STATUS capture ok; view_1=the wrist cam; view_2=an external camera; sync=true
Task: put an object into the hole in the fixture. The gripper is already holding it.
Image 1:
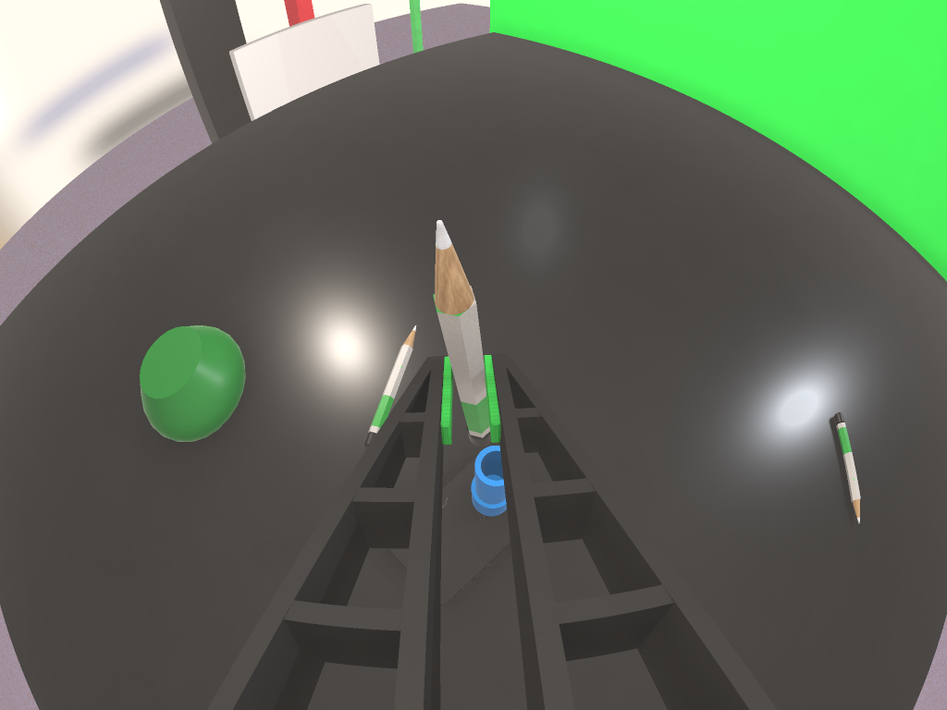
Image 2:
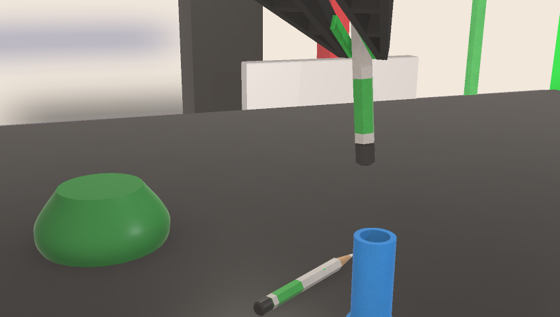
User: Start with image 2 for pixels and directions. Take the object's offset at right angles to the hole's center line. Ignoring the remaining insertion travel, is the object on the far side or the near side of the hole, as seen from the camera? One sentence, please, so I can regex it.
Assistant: It is on the far side.
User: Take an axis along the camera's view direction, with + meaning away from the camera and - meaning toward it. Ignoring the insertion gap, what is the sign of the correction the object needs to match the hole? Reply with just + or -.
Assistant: -
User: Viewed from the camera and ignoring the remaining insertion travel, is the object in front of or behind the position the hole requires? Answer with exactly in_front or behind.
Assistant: behind
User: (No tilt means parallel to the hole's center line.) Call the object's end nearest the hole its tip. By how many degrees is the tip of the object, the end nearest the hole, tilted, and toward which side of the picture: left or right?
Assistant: 4.3° to the right
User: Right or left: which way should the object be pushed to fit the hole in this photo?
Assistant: It should be pushed to the right.
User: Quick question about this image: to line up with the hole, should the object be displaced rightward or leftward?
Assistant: It should be displaced rightward.
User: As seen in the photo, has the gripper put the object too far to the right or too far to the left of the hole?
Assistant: It has put it too far to the left.
